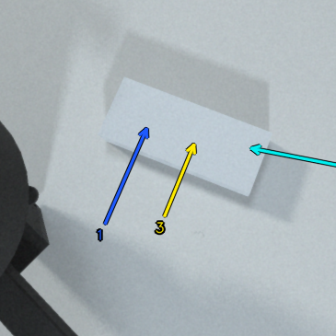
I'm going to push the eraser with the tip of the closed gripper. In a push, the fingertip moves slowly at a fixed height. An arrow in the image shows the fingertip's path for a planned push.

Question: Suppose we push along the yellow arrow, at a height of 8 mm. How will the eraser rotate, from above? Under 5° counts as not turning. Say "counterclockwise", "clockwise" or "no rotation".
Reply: counterclockwise
